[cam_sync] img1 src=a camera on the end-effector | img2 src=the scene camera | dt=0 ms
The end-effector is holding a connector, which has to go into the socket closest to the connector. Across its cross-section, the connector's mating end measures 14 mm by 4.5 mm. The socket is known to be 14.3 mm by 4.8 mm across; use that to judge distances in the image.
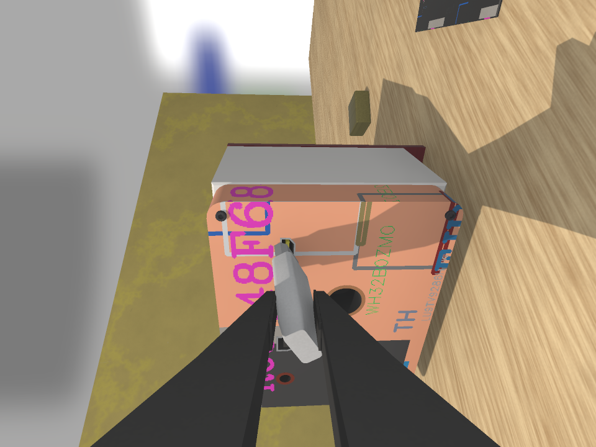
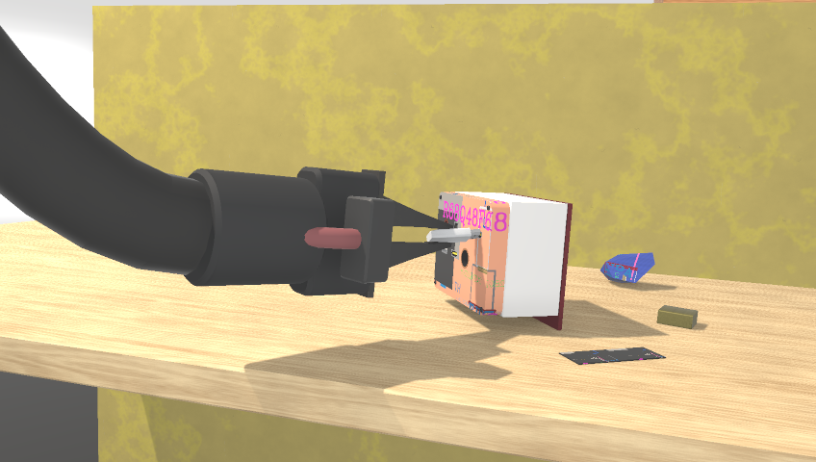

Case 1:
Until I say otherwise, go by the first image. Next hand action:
Swing the connector's back end 3.5° to the left, pivoting on its tip. Twist it 29.2° clockwise, as seen from its back end. Then guide it straight in.
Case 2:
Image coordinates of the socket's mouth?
(287, 254)
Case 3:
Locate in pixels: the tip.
(287, 255)
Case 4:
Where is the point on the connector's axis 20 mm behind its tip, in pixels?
(293, 288)
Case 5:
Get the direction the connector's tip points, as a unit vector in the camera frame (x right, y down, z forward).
[-0.12, -0.49, 0.87]
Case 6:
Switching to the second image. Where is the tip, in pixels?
(477, 234)
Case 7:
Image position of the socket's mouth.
(478, 234)
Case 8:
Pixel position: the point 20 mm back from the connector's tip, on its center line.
(456, 235)
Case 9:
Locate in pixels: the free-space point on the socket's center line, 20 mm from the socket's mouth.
(456, 234)
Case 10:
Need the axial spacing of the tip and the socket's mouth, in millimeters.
0.4
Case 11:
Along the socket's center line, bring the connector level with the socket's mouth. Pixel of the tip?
(478, 234)
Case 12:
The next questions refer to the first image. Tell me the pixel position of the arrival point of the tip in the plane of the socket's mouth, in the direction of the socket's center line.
(287, 254)
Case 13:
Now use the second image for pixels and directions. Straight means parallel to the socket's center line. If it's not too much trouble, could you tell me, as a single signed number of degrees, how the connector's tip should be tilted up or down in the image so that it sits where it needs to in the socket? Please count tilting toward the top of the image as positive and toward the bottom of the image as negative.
-3.4°
